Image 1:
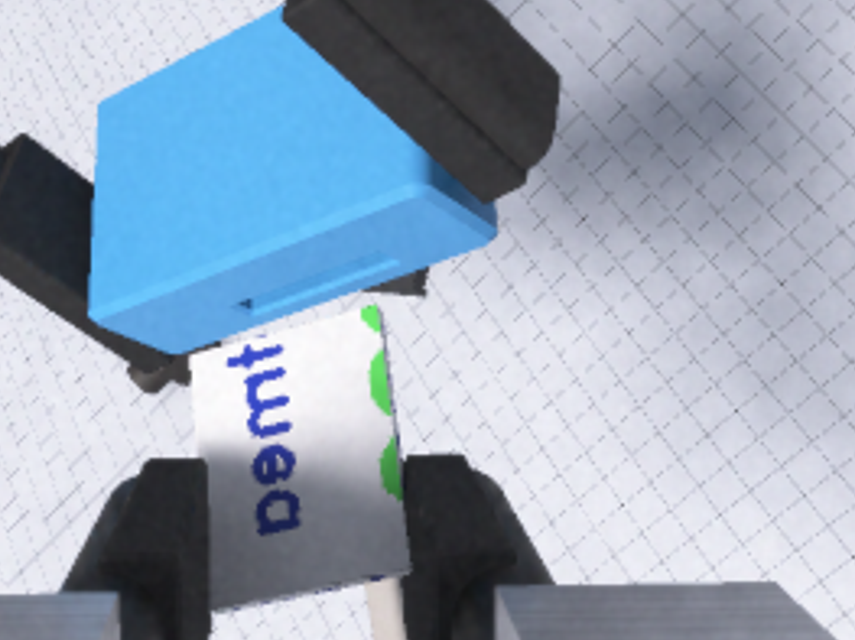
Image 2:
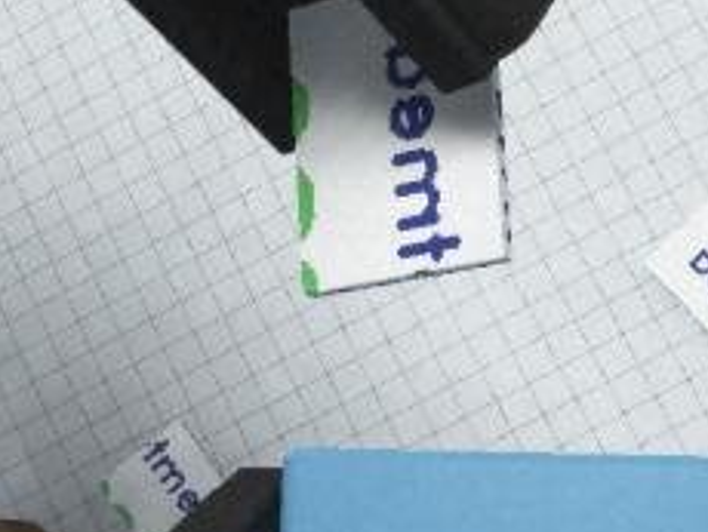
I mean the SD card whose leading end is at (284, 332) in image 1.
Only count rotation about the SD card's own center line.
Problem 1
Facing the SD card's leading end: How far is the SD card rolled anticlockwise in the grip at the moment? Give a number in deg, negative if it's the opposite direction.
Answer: -22.1

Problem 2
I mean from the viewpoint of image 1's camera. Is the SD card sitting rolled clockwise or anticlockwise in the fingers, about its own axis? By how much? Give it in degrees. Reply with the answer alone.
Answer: Anticlockwise, 22.1 degrees

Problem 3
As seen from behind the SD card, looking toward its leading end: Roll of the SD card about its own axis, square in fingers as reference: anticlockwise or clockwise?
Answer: Anticlockwise

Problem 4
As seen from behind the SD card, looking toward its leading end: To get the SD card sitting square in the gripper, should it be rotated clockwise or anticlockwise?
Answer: Clockwise
